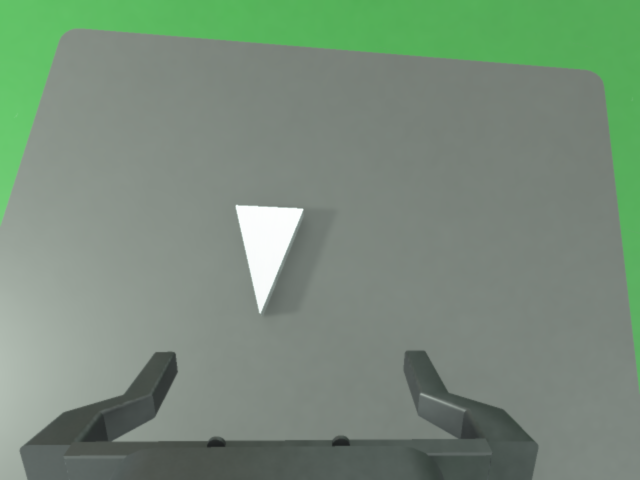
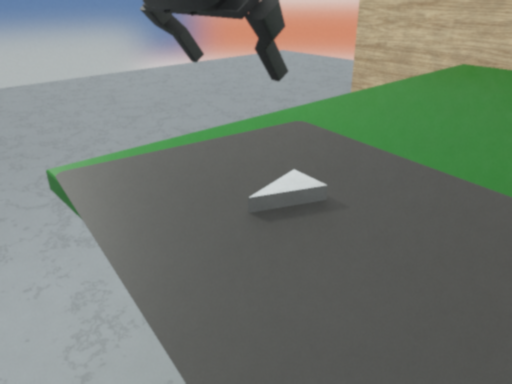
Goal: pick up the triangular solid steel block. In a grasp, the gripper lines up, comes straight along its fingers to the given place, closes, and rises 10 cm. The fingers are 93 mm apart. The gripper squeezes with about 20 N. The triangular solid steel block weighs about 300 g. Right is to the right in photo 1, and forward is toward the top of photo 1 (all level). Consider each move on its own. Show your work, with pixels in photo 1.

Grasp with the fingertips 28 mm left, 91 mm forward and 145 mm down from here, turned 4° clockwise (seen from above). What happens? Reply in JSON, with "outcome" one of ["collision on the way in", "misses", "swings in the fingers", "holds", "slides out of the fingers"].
Open fingertips: [209, 240] and [326, 248]
Their height above the table: 9 mm
Way in: clear.
The fingers overlap it by 14 mm from their tips.
Width at the pads: 37 mm
Once gripped, the pads press on it about 20° from head-on.
Weight: about 300 g
Center of mass: [267, 244]
The pads can hold that.
Answer: {"outcome": "holds"}

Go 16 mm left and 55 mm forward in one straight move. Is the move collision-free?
Path of the gripper's tip: [290, 362] to [258, 234]
Height above the table: 153 mm to 153 mm
Nothing is in the way.
Answer: Yes

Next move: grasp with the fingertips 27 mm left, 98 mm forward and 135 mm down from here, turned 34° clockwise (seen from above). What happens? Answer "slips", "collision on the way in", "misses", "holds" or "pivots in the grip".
Open fingertips: [220, 200] and [317, 265]
Their height above the table: 18 mm
Way in: clear.
The fingers overlap it by 3 mm from their tips.
They meet a corner or a slope.
That's too steep for friction to hold.
Answer: slips
